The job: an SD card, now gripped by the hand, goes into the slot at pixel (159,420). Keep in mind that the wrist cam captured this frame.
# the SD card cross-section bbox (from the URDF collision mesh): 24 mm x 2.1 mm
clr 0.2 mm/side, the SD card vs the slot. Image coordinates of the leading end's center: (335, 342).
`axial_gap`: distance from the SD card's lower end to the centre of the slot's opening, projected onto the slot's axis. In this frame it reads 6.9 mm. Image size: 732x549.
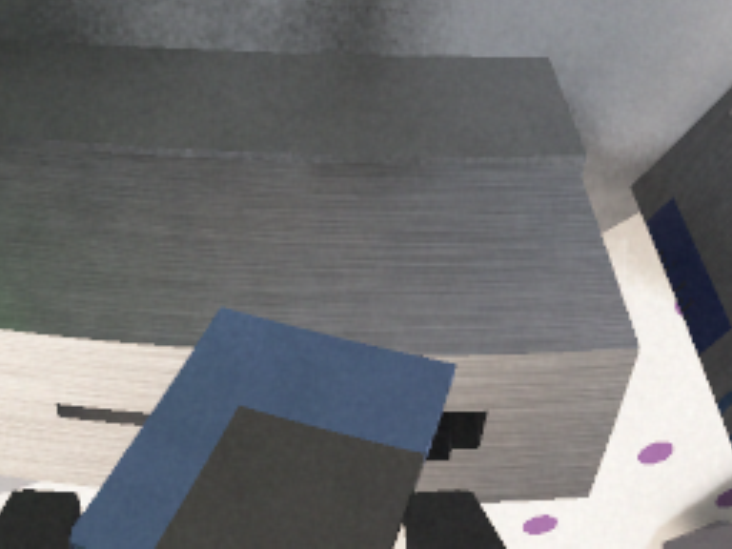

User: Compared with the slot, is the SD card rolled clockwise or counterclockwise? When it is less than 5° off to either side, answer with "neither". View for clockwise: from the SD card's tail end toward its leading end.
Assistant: neither

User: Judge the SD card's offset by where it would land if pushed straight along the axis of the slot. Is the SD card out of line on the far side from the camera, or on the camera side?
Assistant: On the camera side, 23.2 mm.

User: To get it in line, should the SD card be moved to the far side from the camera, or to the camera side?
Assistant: To the far side from the camera, 23.2 mm.
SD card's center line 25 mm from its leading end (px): (237, 535)
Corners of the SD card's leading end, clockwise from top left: (221, 305), (456, 362), (453, 377), (222, 320)
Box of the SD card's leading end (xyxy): [221, 305, 456, 377]
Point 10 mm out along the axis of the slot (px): (147, 485)
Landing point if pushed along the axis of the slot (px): (335, 296)
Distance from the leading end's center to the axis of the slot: 29.1 mm
